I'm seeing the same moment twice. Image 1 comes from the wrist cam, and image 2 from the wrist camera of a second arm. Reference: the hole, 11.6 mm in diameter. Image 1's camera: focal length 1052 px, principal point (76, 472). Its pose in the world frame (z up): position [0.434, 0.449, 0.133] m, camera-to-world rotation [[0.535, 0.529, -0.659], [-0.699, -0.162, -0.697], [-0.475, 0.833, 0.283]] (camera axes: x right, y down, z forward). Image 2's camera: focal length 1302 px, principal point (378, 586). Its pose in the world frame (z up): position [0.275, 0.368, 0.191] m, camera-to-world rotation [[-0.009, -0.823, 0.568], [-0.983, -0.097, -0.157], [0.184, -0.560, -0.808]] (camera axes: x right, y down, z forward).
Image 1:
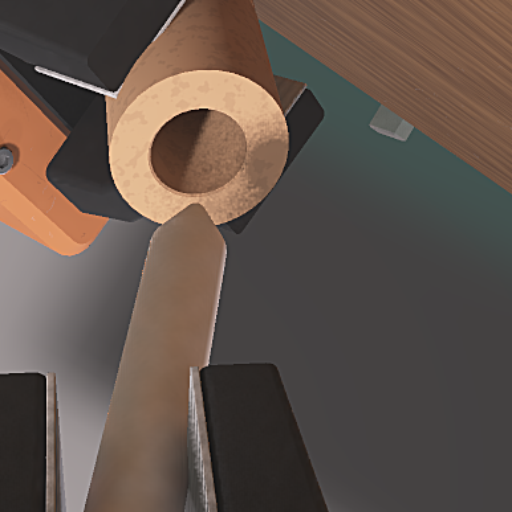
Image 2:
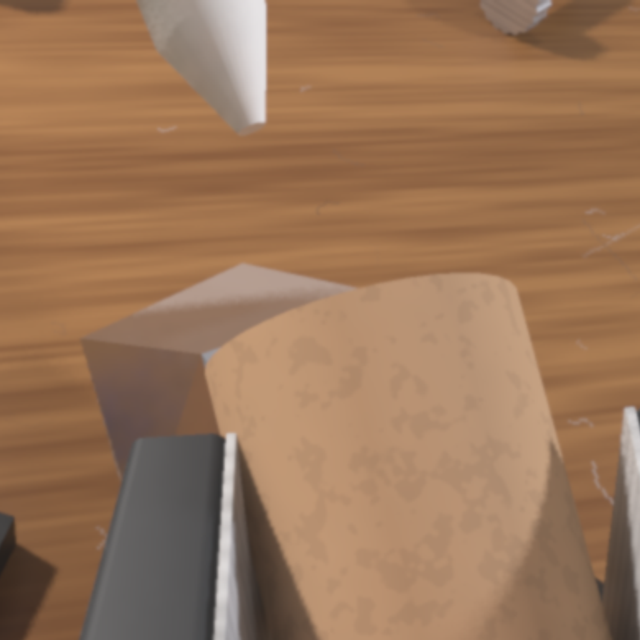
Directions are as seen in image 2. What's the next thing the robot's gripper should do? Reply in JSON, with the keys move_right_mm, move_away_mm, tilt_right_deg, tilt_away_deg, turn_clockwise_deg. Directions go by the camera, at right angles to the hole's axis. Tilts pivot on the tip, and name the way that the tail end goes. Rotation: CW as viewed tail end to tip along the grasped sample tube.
{"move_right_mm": 3.7, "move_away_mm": -0.2, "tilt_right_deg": 7, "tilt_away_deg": 9, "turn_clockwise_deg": 0}
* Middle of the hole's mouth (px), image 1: (198, 154)
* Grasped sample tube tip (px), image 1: (195, 210)
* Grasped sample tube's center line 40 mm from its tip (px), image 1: (140, 483)
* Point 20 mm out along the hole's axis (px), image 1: (215, 256)
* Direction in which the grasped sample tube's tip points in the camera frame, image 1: [0.19, -0.73, 0.66]
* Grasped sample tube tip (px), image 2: (251, 128)
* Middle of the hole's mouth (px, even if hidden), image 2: (361, 337)
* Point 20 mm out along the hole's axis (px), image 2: (288, 58)
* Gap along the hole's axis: 16.0 mm
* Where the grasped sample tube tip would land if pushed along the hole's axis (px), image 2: (309, 351)
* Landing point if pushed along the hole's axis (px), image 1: (184, 131)
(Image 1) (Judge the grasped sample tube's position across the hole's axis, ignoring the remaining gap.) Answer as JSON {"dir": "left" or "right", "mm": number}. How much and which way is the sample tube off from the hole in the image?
{"dir": "left", "mm": 1.3}
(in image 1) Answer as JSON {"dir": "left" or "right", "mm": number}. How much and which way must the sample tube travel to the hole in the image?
{"dir": "right", "mm": 1.3}
